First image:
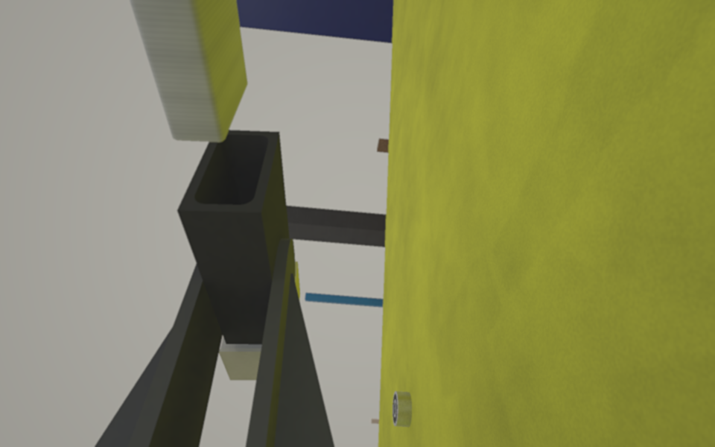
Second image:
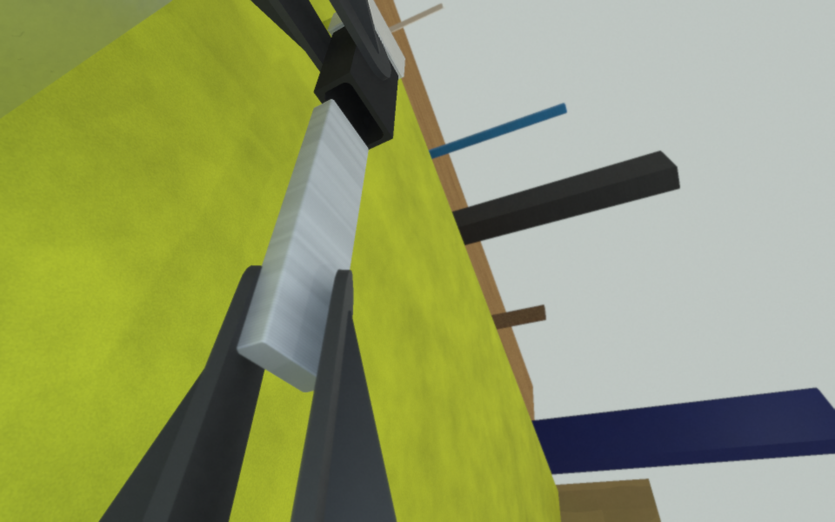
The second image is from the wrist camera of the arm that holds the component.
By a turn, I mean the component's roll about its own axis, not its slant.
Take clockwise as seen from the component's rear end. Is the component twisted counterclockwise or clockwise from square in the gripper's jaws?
Counterclockwise

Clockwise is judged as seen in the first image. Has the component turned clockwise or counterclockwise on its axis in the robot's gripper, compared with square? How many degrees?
Counterclockwise, 32 degrees

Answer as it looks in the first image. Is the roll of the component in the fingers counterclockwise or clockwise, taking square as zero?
Counterclockwise

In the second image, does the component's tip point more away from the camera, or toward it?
Away
